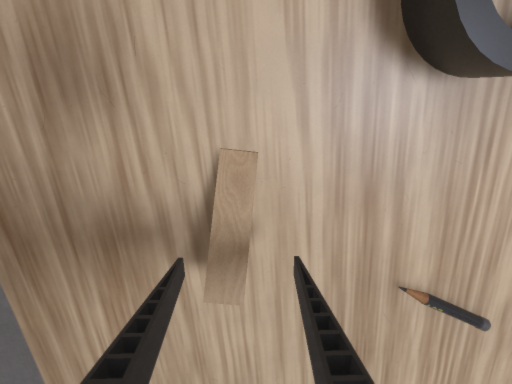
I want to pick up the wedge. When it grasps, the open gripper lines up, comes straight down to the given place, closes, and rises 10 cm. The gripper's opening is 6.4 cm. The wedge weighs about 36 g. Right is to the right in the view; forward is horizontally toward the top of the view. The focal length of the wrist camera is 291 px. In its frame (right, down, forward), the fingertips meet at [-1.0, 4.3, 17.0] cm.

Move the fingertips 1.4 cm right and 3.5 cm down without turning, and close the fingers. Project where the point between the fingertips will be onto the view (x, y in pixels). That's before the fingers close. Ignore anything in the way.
[262, 237]

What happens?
A finger hits the wedge on the way in.
